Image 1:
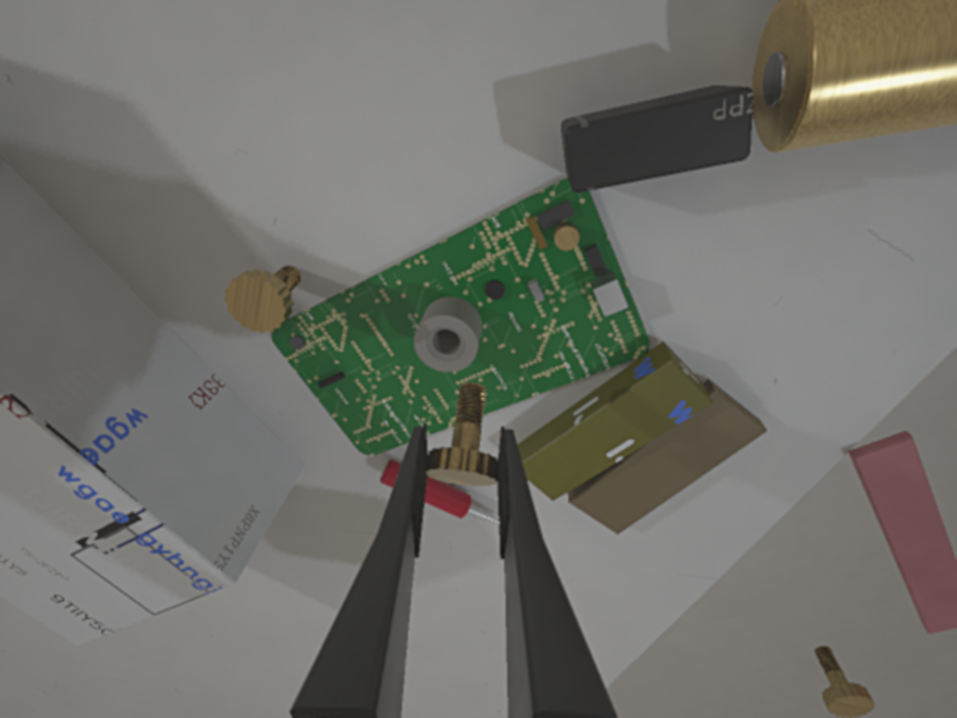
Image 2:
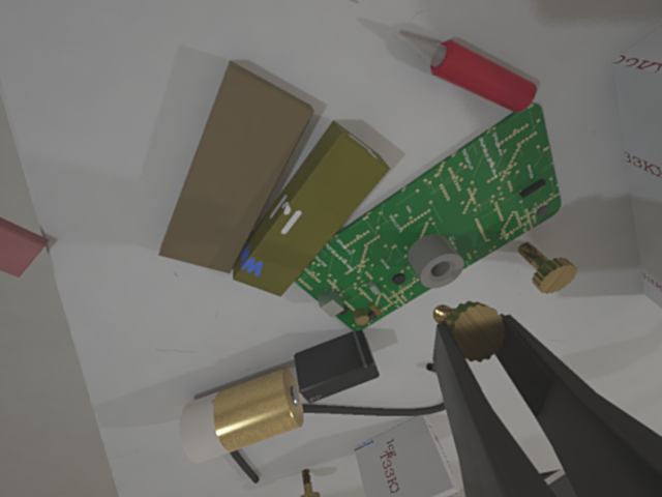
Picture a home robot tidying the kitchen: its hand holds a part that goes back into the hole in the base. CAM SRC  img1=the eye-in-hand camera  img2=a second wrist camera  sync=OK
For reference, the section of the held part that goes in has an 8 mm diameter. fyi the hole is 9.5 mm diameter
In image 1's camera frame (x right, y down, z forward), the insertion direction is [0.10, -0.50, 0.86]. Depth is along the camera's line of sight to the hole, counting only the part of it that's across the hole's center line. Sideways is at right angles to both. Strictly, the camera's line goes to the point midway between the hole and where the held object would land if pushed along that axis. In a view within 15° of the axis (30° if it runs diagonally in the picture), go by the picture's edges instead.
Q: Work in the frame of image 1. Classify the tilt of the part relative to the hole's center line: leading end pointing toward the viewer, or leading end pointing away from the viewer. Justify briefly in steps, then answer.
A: If it were straight, the part would be seen about 34° from end-on
It's seen about 69° from end-on
Its tail end leans 69 - 34 = 35° away from the viewer, so its leading end points toward the viewer
Answer: toward
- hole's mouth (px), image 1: [445, 344]
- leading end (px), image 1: [473, 387]
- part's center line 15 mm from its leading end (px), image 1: [466, 438]
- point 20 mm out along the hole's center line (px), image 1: [434, 376]
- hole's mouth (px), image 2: [442, 271]
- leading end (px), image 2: [441, 313]
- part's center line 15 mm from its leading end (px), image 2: [461, 324]
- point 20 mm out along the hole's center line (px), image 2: [464, 304]
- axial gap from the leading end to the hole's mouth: 22.8 mm
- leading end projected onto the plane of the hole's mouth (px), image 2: [418, 275]
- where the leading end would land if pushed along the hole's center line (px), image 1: [480, 349]
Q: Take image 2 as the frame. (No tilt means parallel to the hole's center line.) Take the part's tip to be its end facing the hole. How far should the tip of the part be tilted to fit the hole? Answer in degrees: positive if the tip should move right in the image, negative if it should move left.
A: +17°
